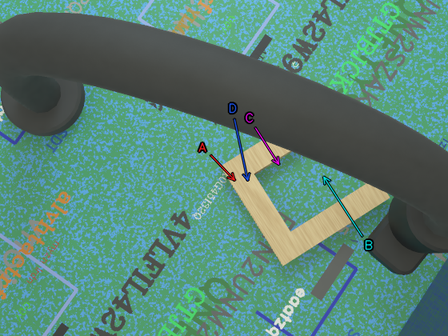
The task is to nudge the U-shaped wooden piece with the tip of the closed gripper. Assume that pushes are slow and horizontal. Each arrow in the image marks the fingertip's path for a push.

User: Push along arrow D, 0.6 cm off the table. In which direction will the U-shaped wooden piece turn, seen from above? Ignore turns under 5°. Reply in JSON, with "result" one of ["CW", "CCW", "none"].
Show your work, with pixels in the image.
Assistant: The push goes from (234, 119) to (247, 180).
In the image, it goes mostly down.
The center of mass is at (295, 188).
The push's line passes left of the center of mass.
Pushing down, left of the center of mass, turns it counterclockwise.
Answer: {"result": "CCW"}
